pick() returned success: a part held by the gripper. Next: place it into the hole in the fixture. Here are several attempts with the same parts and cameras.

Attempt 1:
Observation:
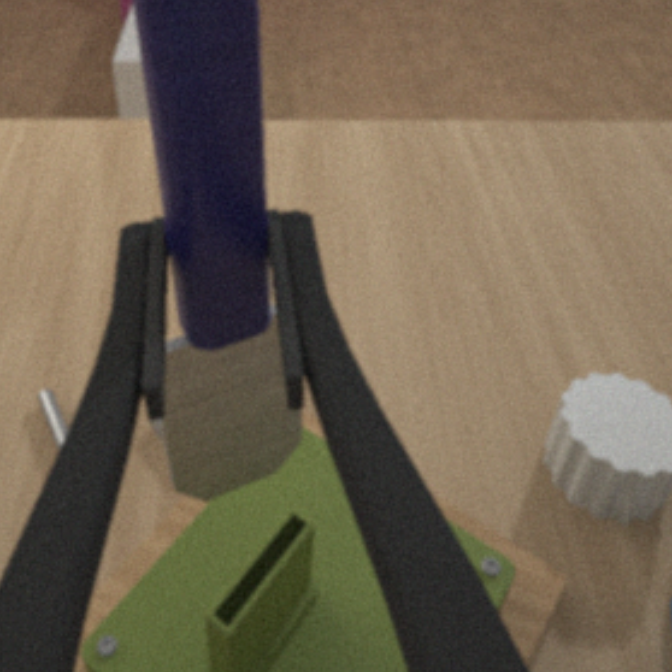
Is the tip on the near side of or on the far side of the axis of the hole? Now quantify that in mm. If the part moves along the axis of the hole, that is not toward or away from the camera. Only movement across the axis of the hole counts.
Far side, 3.6 mm
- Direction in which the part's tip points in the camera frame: [0.06, 0.80, 0.60]
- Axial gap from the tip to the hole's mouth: 24.8 mm

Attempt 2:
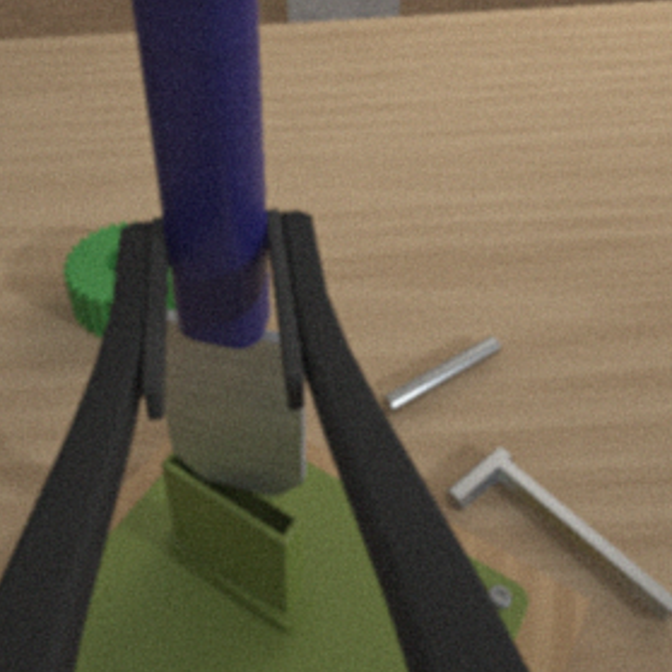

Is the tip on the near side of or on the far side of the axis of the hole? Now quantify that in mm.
Far side, 0.6 mm
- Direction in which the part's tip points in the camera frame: [0.06, 0.80, 0.60]
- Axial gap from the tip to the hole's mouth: 0.2 mm

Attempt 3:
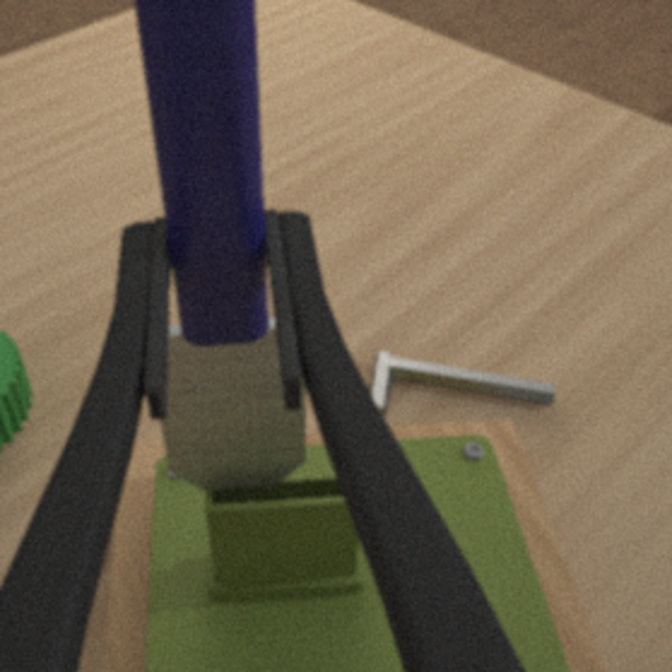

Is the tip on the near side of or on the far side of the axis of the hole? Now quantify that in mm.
Far side, 1.7 mm
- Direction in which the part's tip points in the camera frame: [0.06, 0.80, 0.60]
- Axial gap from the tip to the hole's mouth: 0.1 mm

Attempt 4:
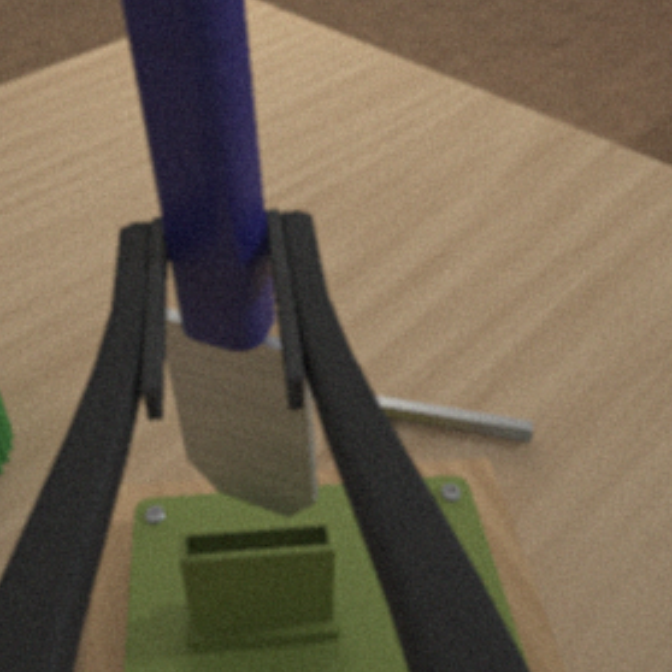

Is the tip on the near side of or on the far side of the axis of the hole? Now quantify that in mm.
Far side, 2.7 mm
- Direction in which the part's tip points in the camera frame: [0.10, 0.83, 0.55]
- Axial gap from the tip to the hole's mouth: 8.7 mm

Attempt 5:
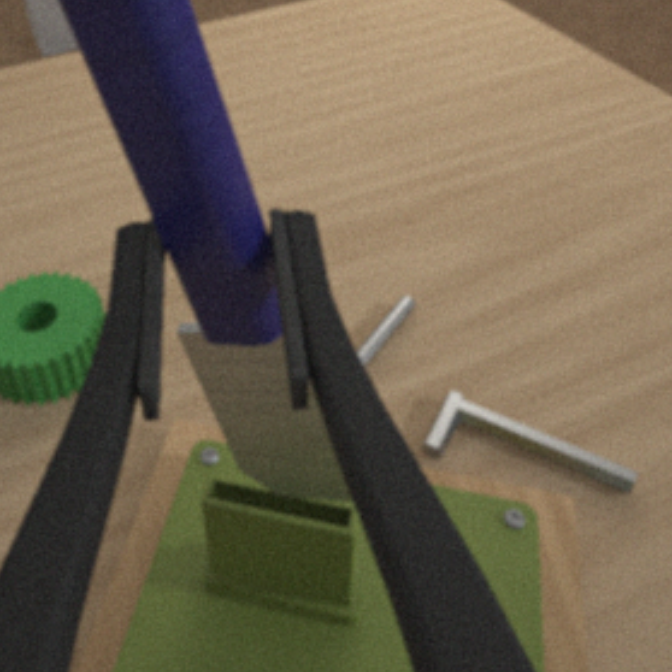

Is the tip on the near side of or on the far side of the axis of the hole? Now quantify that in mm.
Near side, 0.9 mm
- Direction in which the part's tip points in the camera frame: [0.28, 0.81, 0.52]
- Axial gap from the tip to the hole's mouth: 4.0 mm

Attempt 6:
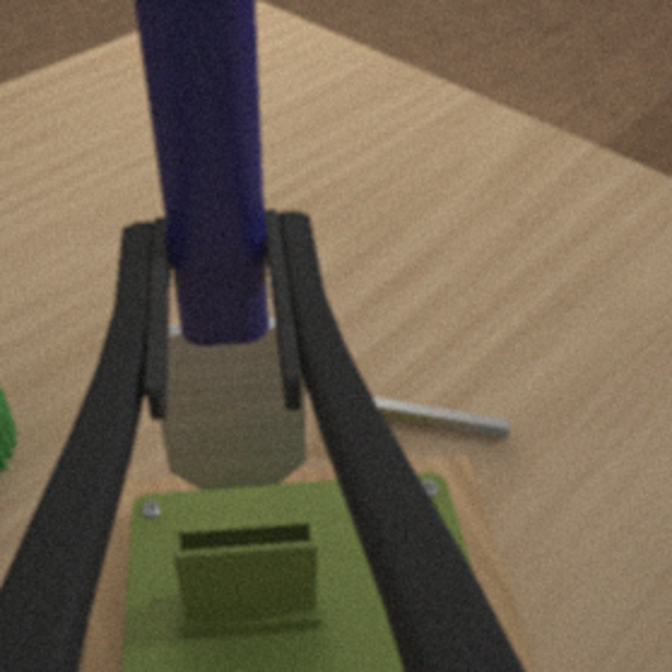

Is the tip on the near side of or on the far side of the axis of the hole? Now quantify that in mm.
0.0 mm
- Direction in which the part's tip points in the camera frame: [0.06, 0.80, 0.60]
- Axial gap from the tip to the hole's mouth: 19.5 mm

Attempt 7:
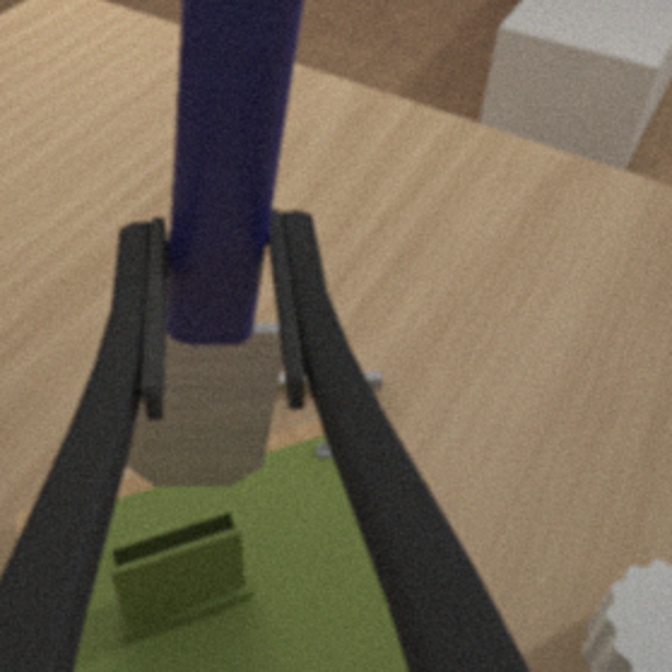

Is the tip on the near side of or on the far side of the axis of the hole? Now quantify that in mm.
Near side, 4.8 mm
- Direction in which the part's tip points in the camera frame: [-0.09, 0.80, 0.60]
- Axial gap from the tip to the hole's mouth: 30.4 mm

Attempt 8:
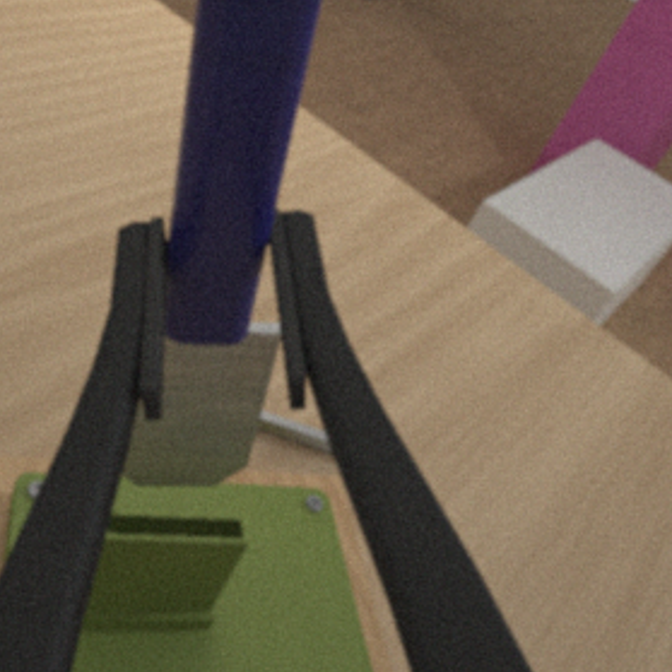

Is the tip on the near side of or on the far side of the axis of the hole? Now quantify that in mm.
Far side, 0.7 mm
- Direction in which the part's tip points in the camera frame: [-0.14, 0.79, 0.59]
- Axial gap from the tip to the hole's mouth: 11.1 mm
